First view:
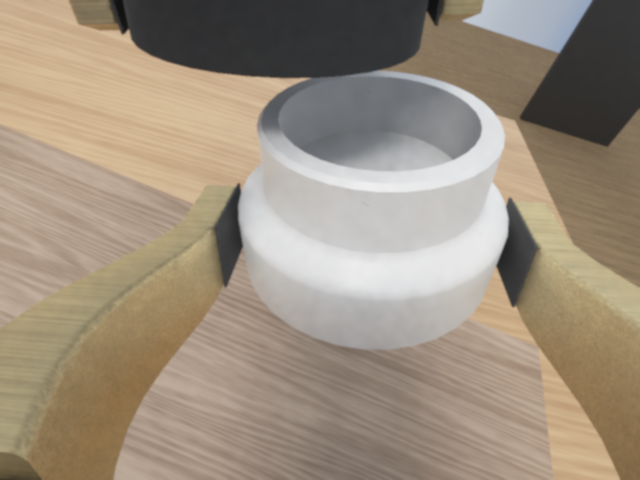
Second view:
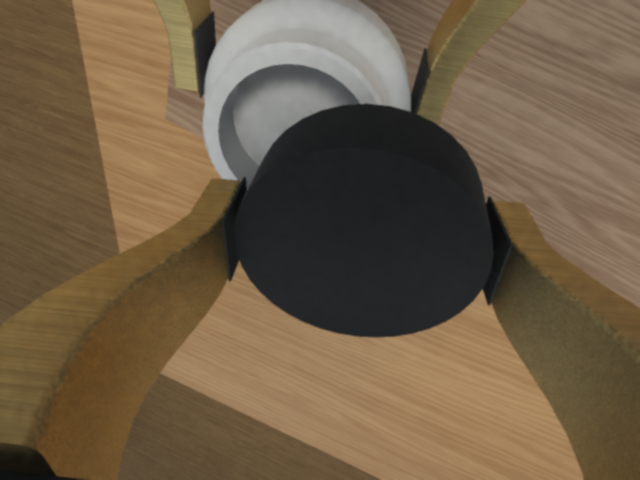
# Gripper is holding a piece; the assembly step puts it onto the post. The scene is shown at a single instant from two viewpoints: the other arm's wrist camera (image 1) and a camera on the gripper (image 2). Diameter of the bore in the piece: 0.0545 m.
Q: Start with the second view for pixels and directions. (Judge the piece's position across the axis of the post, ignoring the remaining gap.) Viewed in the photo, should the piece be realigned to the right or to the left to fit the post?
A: Left
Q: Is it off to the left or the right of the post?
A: right
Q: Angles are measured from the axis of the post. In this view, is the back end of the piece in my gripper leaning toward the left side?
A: Yes
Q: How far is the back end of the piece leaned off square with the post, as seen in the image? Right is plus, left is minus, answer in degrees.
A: -2.4°
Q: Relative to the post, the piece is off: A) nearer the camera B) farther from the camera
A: B
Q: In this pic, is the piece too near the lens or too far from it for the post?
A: Too far
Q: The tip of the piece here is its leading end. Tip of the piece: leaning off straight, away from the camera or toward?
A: Toward
